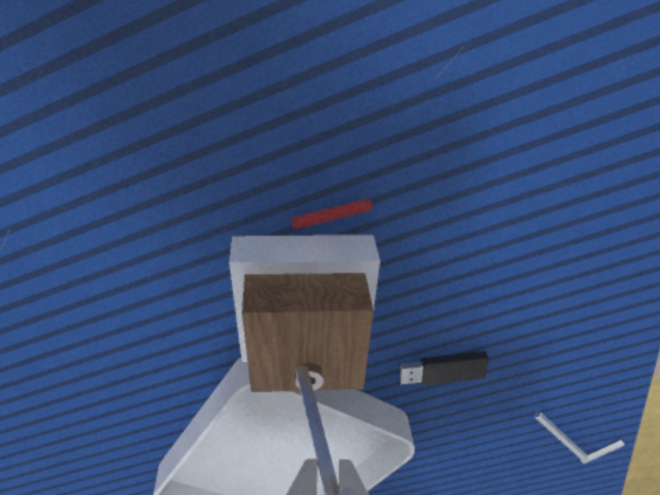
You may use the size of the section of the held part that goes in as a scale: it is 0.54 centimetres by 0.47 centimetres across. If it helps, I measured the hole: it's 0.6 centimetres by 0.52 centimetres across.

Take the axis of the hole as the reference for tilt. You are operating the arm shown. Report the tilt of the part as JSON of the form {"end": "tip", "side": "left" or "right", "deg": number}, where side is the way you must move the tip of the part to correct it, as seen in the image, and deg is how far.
{"end": "tip", "side": "right", "deg": 8}
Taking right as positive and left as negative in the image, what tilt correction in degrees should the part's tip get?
8°
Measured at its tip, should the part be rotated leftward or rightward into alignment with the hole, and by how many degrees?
Rightward, 8°
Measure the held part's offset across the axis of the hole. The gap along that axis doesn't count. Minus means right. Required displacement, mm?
-2.9 mm
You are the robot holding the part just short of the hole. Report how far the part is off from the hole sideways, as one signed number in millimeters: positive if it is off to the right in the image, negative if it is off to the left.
-2.9 mm
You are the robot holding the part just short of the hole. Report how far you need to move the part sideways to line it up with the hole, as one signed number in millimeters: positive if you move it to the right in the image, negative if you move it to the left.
+2.9 mm
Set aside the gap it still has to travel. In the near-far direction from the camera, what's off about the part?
It's too near the camera.
